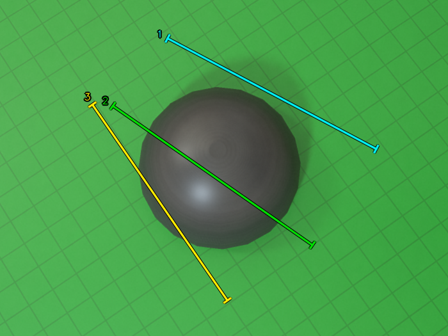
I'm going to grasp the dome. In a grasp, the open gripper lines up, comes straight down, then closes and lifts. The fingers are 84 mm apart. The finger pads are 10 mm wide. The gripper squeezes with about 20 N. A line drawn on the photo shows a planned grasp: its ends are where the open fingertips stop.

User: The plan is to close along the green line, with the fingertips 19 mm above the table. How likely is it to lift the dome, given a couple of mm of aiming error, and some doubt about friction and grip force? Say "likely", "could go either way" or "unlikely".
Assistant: unlikely
